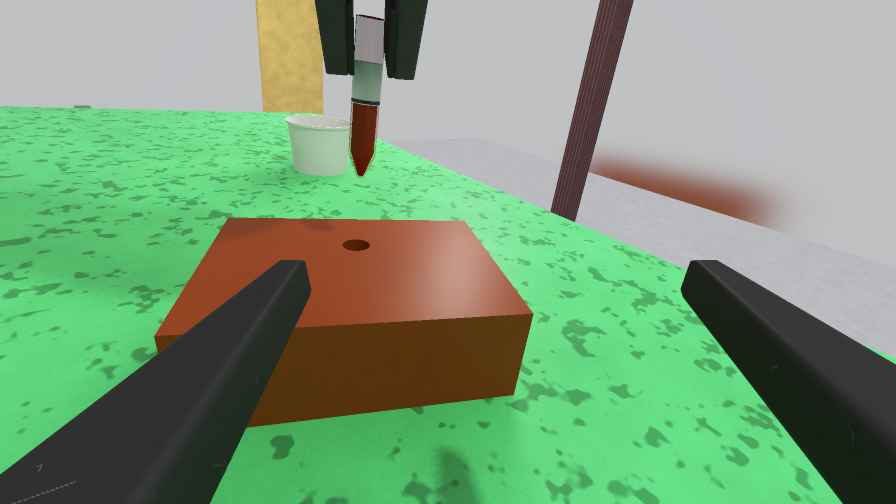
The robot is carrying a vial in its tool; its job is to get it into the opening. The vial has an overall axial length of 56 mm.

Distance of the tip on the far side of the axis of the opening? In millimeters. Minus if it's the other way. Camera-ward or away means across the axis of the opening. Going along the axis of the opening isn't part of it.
-1.5
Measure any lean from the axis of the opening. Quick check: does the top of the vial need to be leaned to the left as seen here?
Yes.
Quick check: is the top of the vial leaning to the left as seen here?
No.
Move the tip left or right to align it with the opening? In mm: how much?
Left, 0.9 mm
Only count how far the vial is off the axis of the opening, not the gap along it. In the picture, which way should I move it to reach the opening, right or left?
left
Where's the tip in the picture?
(360, 177)
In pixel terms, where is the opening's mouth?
(356, 245)
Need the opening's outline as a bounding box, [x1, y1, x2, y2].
[342, 239, 369, 250]
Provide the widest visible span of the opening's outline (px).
27 px
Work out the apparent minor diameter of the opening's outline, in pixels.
11 px
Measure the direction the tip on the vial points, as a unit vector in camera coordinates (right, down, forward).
[-0.16, 0.91, 0.39]
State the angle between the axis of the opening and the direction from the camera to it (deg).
64.2°
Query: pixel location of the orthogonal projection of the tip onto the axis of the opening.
(357, 176)
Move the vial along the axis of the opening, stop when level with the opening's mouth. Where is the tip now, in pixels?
(358, 246)
